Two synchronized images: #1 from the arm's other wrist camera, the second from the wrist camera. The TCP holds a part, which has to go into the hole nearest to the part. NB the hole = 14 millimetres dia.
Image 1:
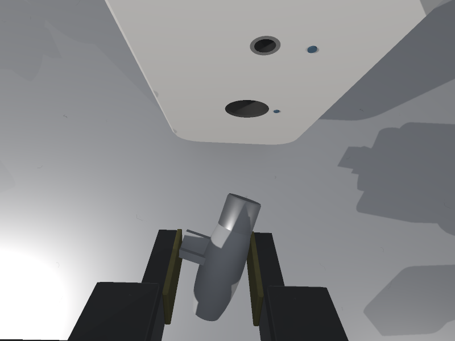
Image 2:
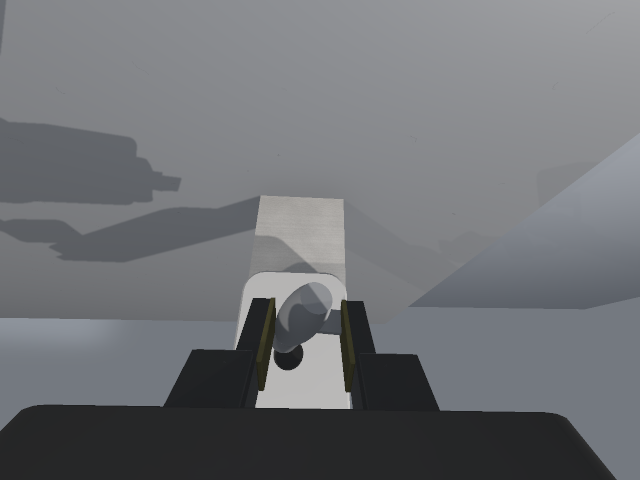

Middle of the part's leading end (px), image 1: (244, 198)
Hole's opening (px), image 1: (246, 109)
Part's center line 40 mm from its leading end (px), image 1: (207, 306)
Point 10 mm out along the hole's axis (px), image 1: (246, 136)
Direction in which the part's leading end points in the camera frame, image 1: [0.32, -0.95, -0.01]
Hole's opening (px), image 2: (288, 353)
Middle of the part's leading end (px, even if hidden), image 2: (283, 337)
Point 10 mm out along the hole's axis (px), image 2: (287, 352)
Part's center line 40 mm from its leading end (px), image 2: (314, 299)
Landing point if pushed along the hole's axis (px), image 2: (288, 343)
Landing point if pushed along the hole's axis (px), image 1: (246, 114)
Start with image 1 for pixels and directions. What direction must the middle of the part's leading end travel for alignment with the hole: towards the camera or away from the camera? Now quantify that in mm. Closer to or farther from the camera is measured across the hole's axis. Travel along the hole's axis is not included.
Towards, 5 mm
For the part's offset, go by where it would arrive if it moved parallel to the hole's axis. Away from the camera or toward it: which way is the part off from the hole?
away
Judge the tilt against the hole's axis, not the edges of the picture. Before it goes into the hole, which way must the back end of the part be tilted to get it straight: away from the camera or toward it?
The back end must be tilted 9° toward the camera.
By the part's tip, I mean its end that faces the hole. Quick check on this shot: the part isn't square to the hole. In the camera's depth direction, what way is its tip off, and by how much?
Toward the camera, 9°
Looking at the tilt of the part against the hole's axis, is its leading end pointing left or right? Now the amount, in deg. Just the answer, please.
Right, 18 degrees
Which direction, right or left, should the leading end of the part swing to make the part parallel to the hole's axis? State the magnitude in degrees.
Left, 18 degrees
